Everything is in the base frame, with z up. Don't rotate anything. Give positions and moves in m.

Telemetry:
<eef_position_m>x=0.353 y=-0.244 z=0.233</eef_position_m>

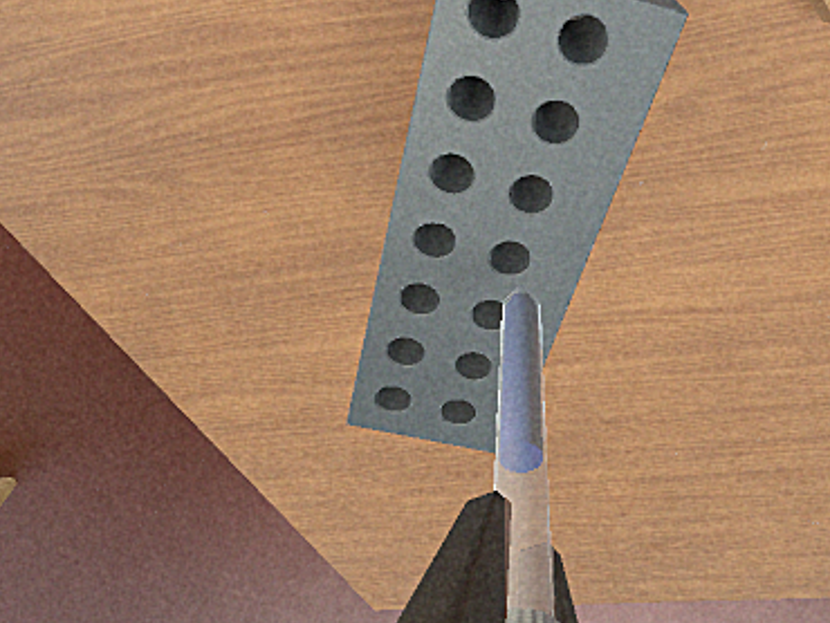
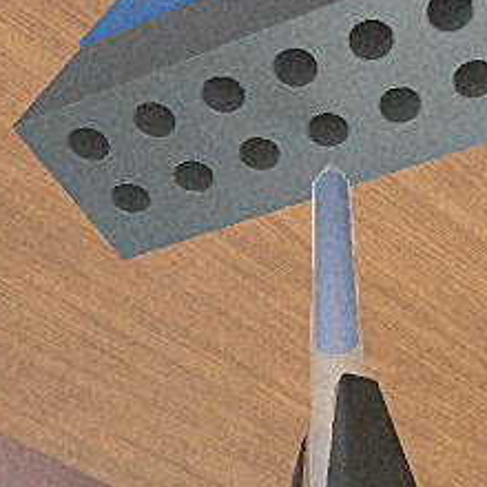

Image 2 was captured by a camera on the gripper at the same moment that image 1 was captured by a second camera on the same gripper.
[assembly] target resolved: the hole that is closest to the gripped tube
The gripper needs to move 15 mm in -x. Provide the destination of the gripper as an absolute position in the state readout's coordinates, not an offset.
x=0.338 y=-0.244 z=0.233
